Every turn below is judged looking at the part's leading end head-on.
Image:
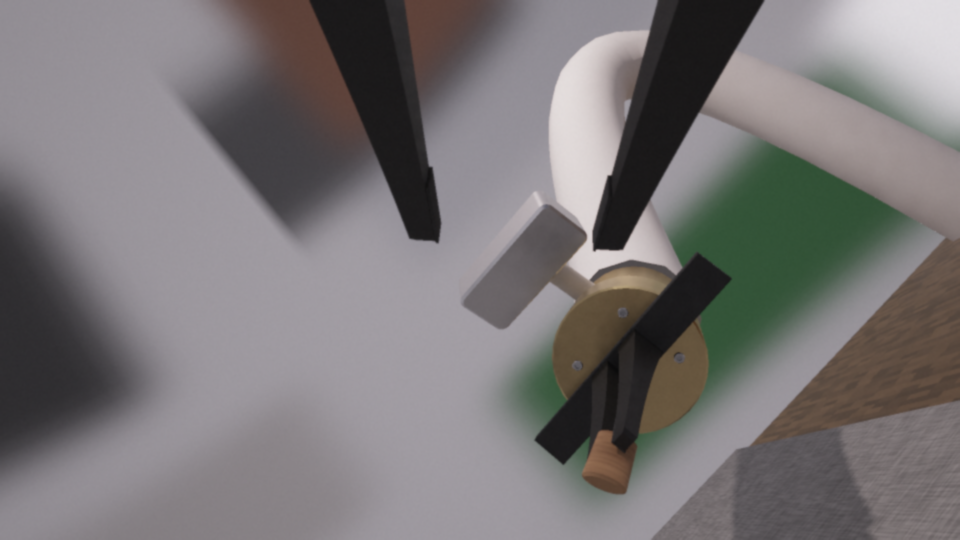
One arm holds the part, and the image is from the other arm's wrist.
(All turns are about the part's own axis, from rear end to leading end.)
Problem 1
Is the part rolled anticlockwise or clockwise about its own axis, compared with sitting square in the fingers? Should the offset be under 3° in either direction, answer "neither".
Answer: Anticlockwise
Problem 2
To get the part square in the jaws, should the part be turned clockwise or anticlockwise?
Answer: Clockwise
